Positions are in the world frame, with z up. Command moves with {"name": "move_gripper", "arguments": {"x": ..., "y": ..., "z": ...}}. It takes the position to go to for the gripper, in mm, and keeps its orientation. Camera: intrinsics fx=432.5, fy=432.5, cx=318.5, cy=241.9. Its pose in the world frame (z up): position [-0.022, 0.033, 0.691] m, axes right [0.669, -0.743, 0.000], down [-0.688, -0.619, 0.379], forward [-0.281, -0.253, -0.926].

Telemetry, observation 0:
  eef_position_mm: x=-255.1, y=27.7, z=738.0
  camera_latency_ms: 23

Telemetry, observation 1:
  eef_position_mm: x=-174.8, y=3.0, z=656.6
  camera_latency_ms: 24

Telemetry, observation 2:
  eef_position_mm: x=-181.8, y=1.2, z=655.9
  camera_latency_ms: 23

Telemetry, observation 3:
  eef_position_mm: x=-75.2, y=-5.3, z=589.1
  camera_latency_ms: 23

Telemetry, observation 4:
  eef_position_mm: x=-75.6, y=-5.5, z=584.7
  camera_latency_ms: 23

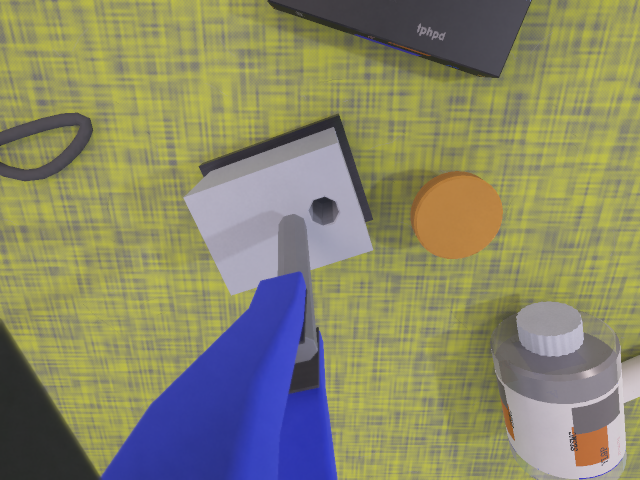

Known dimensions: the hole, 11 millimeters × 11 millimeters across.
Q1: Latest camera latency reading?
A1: 23 ms
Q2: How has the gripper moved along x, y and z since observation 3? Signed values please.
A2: x=-0.4, y=-0.2, z=-4.4
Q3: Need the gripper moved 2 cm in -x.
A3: {"name": "move_gripper", "arguments": {"x": -95.6, "y": -5.5, "z": 584.7}}
